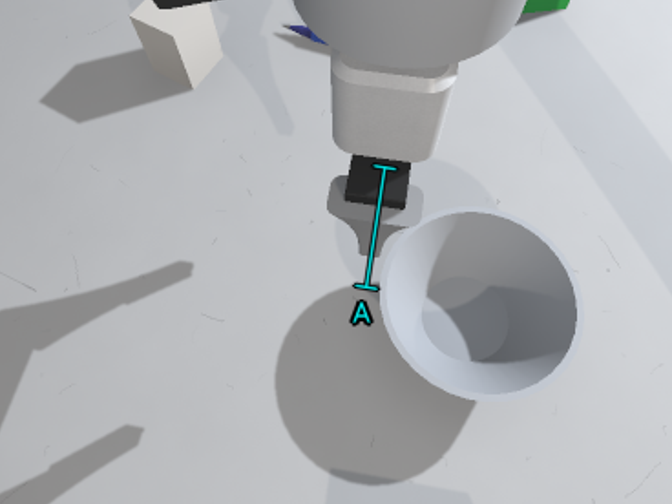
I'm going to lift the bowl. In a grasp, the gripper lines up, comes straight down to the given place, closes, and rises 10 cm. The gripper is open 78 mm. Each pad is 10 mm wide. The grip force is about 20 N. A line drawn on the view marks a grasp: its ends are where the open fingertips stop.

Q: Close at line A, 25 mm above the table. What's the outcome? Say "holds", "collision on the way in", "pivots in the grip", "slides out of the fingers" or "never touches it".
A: never touches it
